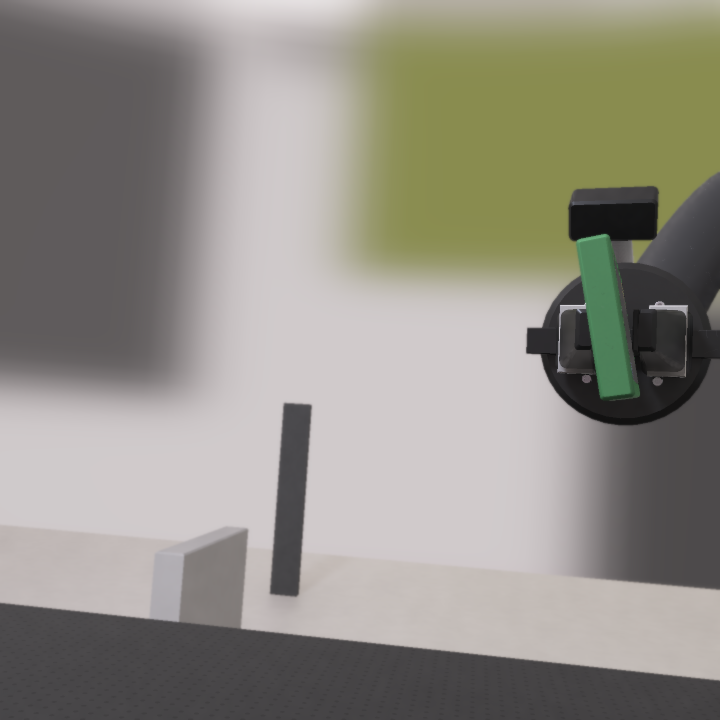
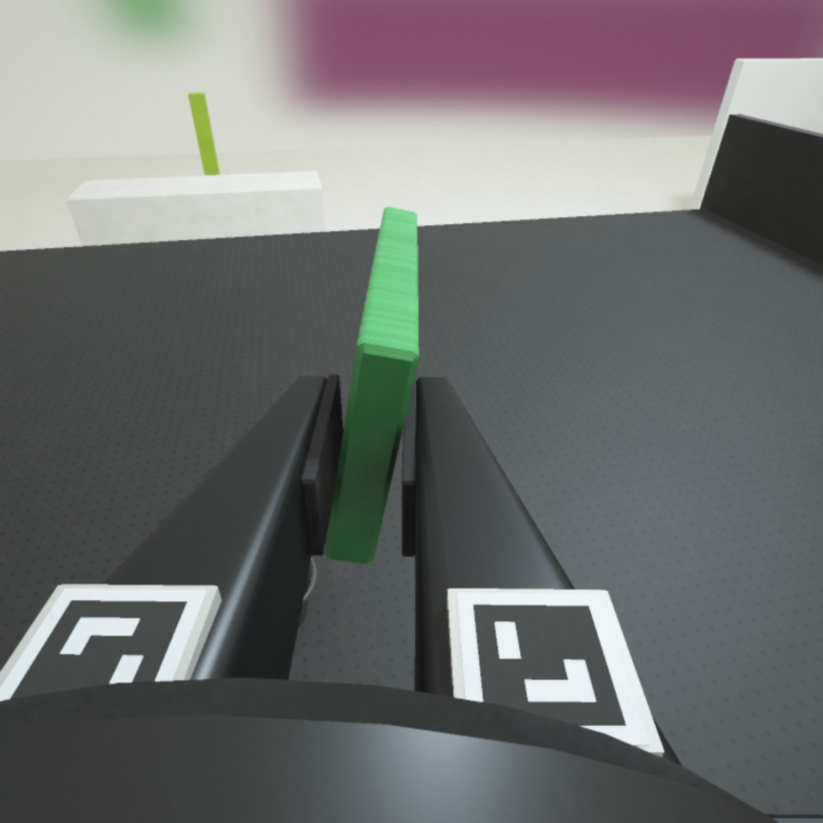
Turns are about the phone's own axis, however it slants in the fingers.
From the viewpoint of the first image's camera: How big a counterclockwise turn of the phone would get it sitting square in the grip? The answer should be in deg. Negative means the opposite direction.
-10
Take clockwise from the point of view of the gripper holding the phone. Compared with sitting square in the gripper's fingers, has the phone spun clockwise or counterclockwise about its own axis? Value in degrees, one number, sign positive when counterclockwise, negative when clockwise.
-10
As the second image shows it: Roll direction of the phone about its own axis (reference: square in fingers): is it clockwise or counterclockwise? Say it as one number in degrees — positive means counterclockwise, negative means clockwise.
-10
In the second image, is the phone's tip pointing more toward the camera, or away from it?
away
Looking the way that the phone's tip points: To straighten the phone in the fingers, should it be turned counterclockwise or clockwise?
counterclockwise
